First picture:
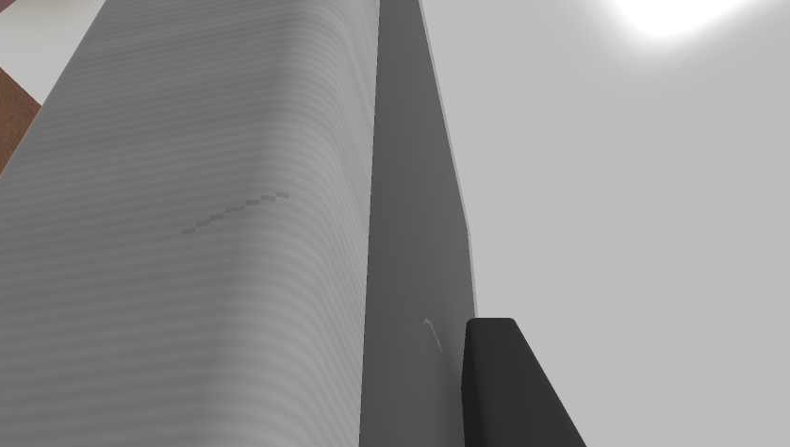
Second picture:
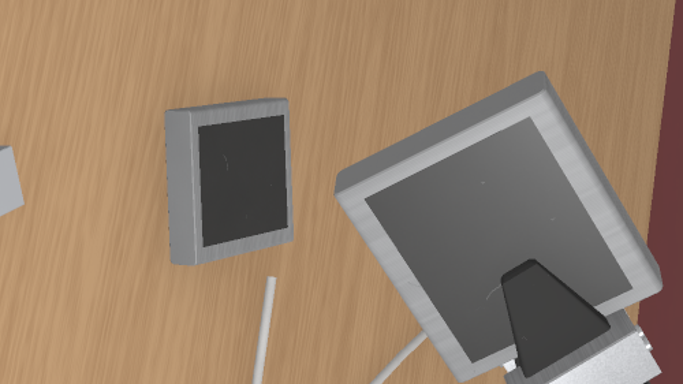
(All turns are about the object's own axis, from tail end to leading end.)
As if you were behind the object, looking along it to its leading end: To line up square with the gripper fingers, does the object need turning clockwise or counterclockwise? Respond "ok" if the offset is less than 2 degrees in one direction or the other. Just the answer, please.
Clockwise
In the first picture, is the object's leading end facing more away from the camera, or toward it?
Away
